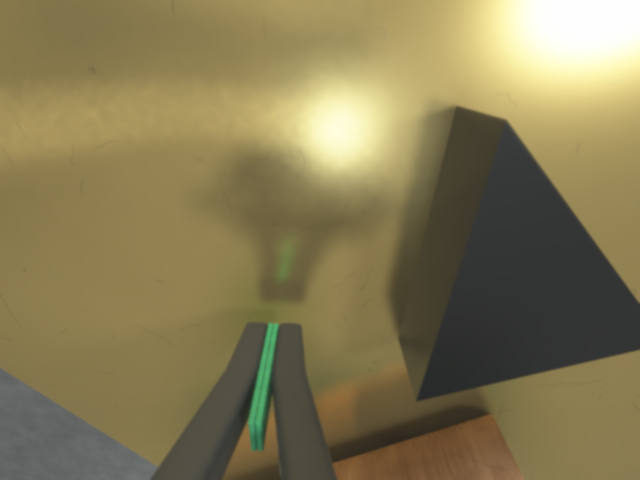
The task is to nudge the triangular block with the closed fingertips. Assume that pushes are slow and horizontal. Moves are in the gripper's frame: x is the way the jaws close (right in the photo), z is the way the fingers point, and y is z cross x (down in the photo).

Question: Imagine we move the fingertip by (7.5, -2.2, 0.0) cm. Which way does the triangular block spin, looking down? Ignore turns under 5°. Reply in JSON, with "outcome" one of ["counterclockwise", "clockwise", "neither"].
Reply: {"outcome": "counterclockwise"}
